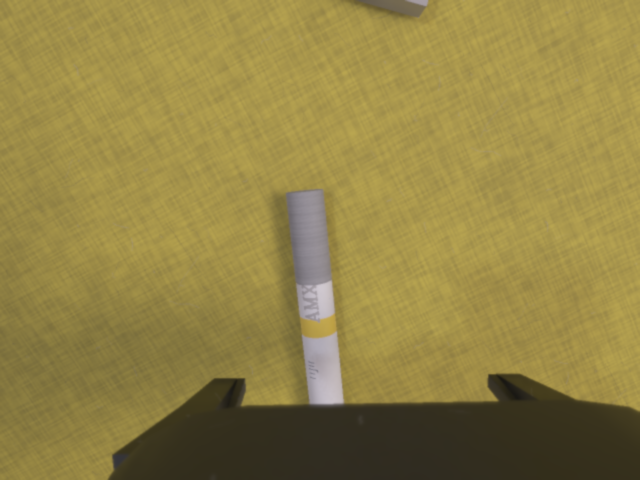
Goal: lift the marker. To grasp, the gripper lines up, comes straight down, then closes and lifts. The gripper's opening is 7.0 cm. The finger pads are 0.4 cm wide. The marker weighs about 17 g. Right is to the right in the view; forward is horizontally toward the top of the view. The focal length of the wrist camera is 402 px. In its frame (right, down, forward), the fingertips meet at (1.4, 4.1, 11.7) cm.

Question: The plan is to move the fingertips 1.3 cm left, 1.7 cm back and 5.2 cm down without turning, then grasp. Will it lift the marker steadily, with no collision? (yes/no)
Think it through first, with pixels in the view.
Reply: Open fingertips: (237, 355) and (402, 353)
Their height above the table: 2.3 cm
Way in: clear.
Between the pads: nothing. They close 0.7 cm short of it.
Answer: no
